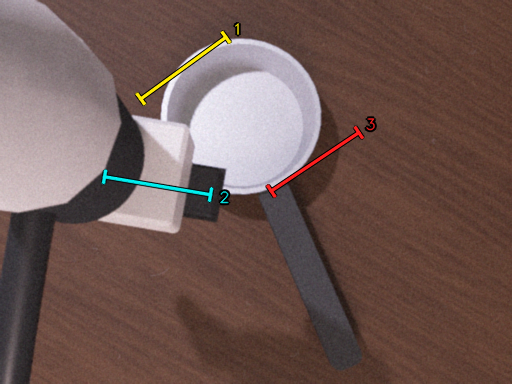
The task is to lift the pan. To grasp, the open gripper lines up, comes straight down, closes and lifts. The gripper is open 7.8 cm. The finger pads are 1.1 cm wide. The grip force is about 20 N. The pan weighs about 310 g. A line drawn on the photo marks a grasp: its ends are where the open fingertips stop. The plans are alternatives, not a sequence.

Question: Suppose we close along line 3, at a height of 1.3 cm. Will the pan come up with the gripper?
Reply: No

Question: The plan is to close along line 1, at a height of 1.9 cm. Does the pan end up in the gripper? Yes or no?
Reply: No
